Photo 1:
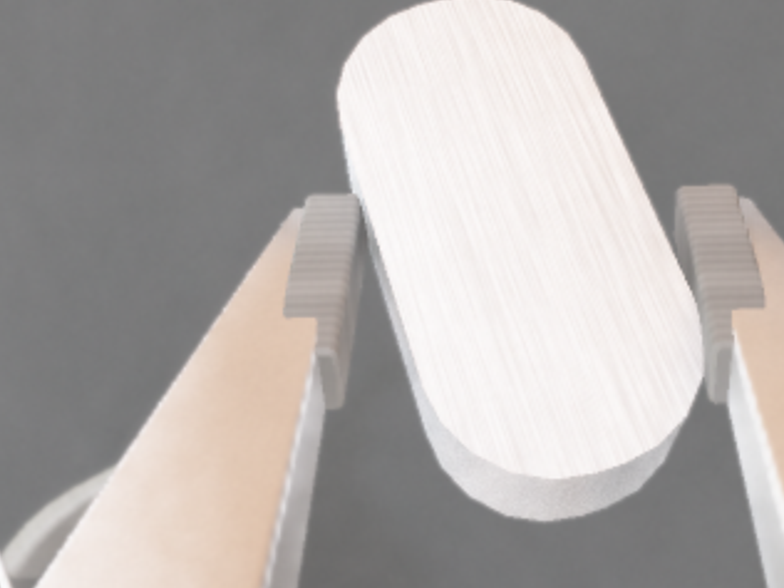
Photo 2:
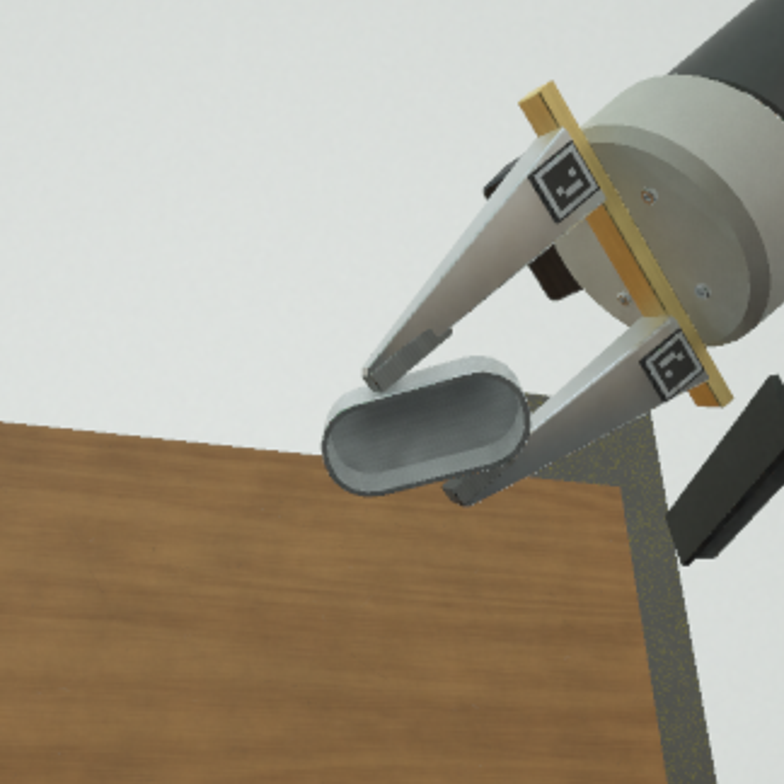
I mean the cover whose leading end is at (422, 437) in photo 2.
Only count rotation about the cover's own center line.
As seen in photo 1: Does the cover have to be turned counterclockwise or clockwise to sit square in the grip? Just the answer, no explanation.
clockwise
